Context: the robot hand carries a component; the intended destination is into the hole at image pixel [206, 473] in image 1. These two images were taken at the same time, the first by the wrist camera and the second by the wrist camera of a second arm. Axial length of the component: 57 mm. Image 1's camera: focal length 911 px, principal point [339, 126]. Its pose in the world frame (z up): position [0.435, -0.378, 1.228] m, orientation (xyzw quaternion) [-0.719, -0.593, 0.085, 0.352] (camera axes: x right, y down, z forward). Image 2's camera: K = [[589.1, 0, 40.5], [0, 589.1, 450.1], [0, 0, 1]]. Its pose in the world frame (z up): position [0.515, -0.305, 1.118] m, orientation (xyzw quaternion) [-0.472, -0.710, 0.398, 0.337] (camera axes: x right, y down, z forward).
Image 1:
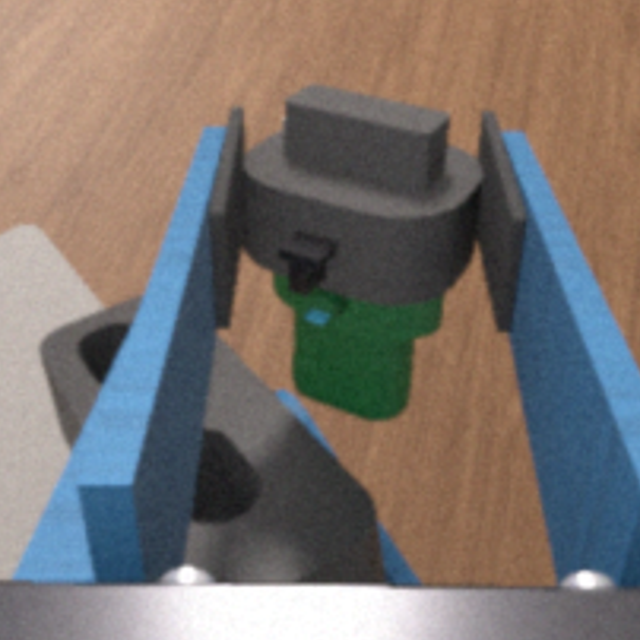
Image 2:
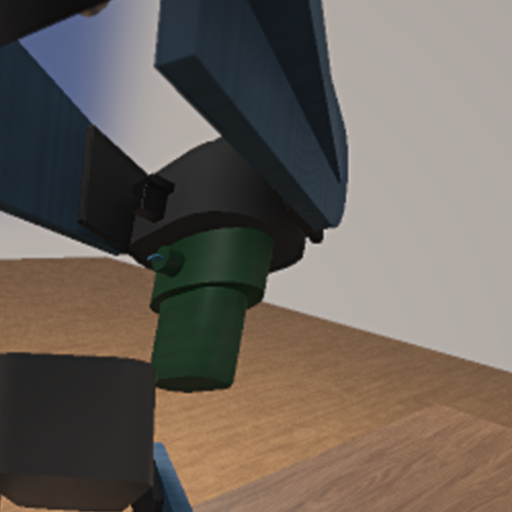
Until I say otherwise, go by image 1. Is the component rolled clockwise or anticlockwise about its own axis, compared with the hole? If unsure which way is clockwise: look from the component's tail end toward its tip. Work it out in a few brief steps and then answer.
Across its tip, its midline runs from [298, 372] to [403, 410]
Matched to the hole, that would run from [319, 359] to [383, 425]
So it's rolled about 31° anticlockwise
Answer: Anticlockwise

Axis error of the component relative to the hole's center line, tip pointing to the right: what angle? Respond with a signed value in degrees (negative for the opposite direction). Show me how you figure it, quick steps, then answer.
Tip at [349, 391]
50 mm back along its center line: [364, 146]
If it were straight, that would be at [317, 147]
The difference has a component of 45.7 px to the right
At about 5.98 px/mm, that's 45.7 / 5.98 = 7.6 mm
Its tail end leans asin(7.6 / 50) = 9° that way, so its tip points to the left
Answer: -9

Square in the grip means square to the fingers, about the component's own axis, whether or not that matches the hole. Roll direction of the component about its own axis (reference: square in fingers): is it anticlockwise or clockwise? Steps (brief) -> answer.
Across its tip, its midline runs from [298, 372] to [403, 410]
Square in the fingers, that would run from [291, 389] to [407, 393]
So it's rolled about 27° clockwise
Answer: Clockwise

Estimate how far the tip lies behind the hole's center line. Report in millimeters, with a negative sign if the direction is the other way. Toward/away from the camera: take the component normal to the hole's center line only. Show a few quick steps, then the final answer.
Image 1: tip at [349, 391], hole at [206, 473]
Image 2: tip at [187, 384], hole at [58, 394]
Let g be the gap along the axis, d the offset away from image 1's camera, and s the offset to the right in image 1
s ≈ 27.8 mm
In image 1 it looks 7.0 mm out along the axis: 0.75 g + 0.65 d - 0.07 s = 7.0
In image 2 it looks 4.1 mm out along the axis: 0.97 g - 0.23 d + 0.11 s = 4.1
Solving: g = 3.4 mm, d = 9.8 mm
Answer: 9.8

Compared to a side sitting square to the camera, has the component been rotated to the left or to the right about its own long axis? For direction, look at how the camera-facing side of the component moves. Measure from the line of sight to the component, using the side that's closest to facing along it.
Left

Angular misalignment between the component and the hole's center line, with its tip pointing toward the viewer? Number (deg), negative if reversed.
-2

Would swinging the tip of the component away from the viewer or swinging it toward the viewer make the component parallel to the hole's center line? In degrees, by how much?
2° toward
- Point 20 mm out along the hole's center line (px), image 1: [186, 380]
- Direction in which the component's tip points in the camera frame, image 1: [-0.05, 0.92, 0.38]
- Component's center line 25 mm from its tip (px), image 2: [206, 280]
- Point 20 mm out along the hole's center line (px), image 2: [64, 314]
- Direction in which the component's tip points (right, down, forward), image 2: [-0.19, 0.98, -0.07]
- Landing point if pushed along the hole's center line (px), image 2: [187, 399]
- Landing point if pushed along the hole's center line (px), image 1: [351, 405]

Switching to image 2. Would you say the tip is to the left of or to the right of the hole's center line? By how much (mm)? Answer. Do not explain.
29.5 mm right

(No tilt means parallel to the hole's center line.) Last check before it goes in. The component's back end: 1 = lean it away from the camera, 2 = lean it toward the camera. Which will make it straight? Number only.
1

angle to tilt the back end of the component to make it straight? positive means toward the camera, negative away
-4°
